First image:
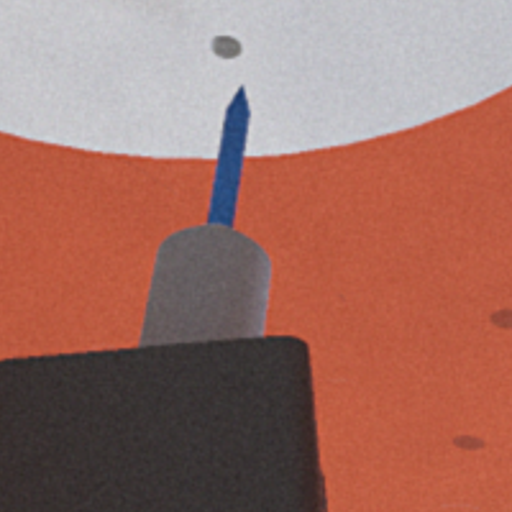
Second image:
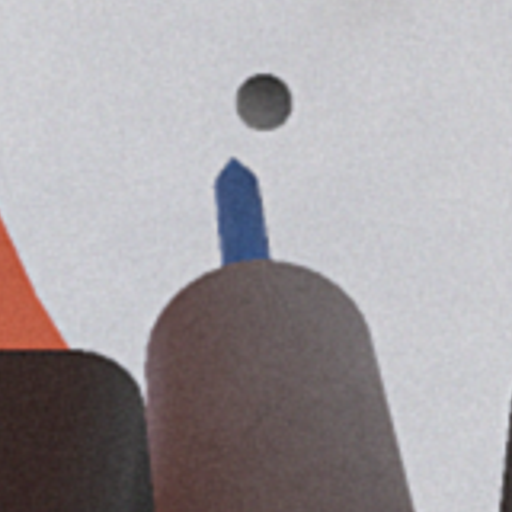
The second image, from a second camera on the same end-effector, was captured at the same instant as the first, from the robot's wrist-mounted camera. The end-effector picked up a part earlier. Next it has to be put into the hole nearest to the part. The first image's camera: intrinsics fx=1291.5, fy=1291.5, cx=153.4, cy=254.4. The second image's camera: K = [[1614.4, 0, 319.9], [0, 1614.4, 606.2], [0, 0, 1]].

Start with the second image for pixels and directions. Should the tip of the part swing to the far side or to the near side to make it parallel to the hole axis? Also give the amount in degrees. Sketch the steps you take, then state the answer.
Tip at (233, 159)
20 mm back along its center line: (259, 356)
If it were straight, that would be at (210, 332)
The difference has a component of 19.6 px to the far side
At about 22.75 px/mm, that's 19.6 / 22.75 = 0.9 mm
Its back end leans asin(0.9 / 20) = 3° that way, so its tip points to the near side
Answer: 3 degrees to the far side
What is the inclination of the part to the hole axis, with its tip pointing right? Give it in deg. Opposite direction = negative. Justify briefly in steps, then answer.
Tip at (233, 159)
20 mm back along its center line: (259, 356)
If it were straight, that would be at (210, 332)
The difference has a component of 50.9 px right
At about 25.02 px/mm, that's 50.9 / 25.02 = 2.0 mm
Its back end leans asin(2.0 / 20) = 6° that way, so its tip points left
Answer: -6
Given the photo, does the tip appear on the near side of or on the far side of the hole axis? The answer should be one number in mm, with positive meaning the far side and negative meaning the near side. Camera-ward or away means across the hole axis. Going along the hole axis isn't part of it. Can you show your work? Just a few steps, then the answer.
The second image: tip at (233, 159), hole at (264, 102)
The first image: tip at (242, 86), hole at (226, 47)
Let g be the gap along the axis, d the offset away from the second image's camera, and s the offset to the right in the second image
s ≈ -1.2 mm
In the second image it looks 2.9 mm out along the axis: 0.3 g + 0.95 d + 0.02 s = 2.9
In the first image it looks 3.1 mm out along the axis: 0.74 g - 0.09 d - 0.67 s = 3.1
Solving: g = 3.3 mm, d = 2.0 mm
Answer: +2.0
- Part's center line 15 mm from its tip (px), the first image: (222, 211)
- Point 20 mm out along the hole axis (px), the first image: (186, 226)
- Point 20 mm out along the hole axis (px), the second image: (249, 256)
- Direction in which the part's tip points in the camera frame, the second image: [-0.10, -0.61, 0.78]
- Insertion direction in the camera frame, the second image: [0.00, -0.57, 0.82]
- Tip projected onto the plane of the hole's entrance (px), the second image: (235, 138)
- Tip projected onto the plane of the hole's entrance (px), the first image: (247, 59)
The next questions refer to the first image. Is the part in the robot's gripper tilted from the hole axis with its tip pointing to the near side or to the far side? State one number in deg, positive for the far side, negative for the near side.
+6
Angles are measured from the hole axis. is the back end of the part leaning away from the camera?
no
